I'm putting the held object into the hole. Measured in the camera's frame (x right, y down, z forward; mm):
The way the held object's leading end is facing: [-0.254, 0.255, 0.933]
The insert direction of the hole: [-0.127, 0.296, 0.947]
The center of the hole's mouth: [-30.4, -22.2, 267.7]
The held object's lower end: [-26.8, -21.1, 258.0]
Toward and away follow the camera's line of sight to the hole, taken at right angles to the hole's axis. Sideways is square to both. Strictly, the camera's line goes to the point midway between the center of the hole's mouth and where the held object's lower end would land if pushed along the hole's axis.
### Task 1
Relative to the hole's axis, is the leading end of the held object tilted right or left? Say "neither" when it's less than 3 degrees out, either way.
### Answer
Left
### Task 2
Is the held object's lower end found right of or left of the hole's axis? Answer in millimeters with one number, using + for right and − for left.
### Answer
2.5
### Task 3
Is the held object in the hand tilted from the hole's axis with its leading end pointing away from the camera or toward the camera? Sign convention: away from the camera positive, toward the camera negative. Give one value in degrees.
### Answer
1.8
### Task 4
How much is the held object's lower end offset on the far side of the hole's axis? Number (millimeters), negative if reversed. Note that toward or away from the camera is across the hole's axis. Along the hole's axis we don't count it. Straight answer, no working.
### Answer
-3.9
